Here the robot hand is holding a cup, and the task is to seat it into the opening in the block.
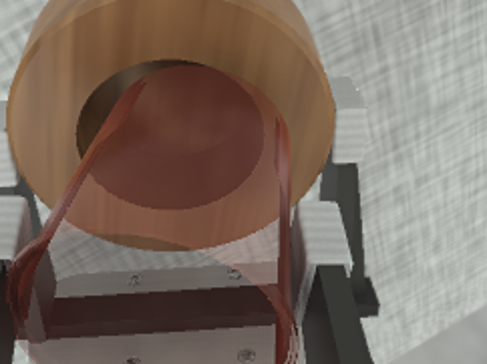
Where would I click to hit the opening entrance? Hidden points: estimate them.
(170, 141)
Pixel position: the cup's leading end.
(198, 145)
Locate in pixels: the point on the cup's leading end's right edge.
(290, 154)
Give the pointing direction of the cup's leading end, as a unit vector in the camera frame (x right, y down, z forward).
[0.18, -0.69, 0.70]
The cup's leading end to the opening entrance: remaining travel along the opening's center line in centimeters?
0.43 cm
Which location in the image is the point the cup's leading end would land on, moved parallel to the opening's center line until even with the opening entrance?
(198, 134)
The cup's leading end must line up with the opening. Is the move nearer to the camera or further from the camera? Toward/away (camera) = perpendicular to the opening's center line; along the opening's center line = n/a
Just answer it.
Further
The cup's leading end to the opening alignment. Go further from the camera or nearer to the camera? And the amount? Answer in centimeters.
Further, 0.18 cm
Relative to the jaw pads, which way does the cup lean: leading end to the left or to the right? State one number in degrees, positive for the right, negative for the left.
11
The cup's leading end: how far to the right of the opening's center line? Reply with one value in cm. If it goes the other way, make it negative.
0.68
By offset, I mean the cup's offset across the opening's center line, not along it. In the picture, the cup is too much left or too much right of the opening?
Too much right
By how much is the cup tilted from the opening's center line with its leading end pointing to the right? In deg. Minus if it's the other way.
11
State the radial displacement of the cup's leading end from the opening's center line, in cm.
0.70 cm
